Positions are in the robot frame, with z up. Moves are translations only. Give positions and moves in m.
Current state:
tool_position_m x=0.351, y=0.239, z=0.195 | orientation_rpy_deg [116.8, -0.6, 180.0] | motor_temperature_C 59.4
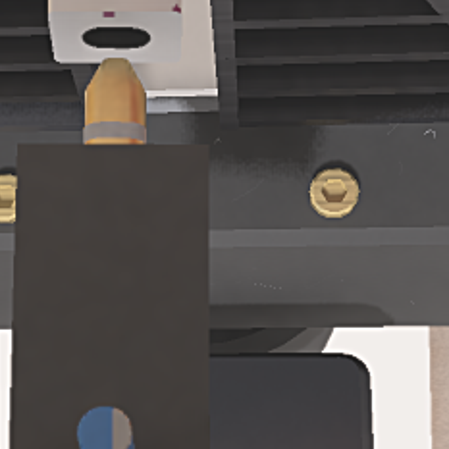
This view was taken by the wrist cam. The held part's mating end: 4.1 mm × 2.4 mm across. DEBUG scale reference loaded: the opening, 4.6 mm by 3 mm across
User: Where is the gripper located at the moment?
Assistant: x=0.351, y=0.239, z=0.195
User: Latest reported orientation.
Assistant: [116.8, -0.6, 180.0]
